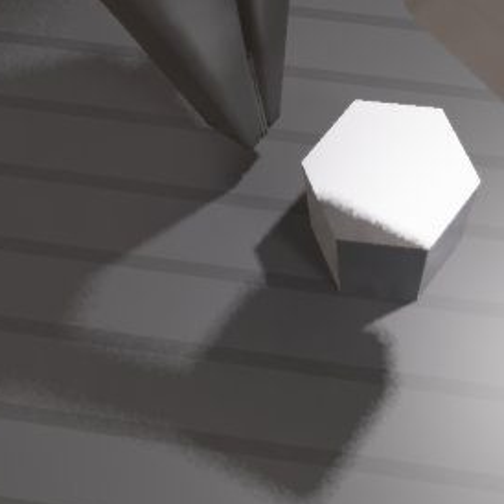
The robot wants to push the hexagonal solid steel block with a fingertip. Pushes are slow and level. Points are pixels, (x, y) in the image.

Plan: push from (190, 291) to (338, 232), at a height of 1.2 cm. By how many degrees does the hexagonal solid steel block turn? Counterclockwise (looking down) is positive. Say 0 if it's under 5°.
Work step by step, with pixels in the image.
In the image, it goes mostly right.
The center of mass is at (387, 206). Projected to the push's height, it's at (386, 216).
The push's line passes through the center of mass.
Pushing right, through the center of mass, slides it with almost no turn.
Answer: 0
